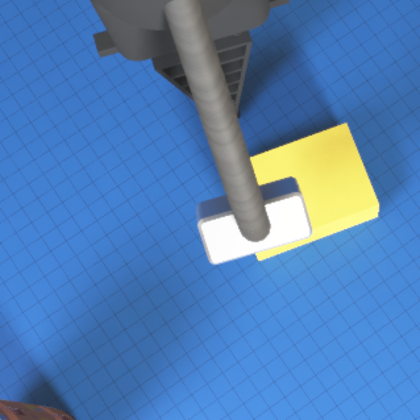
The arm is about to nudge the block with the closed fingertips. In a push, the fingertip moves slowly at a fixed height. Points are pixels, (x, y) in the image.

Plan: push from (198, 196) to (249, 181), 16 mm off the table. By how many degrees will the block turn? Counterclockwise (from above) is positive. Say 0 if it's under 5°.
-7
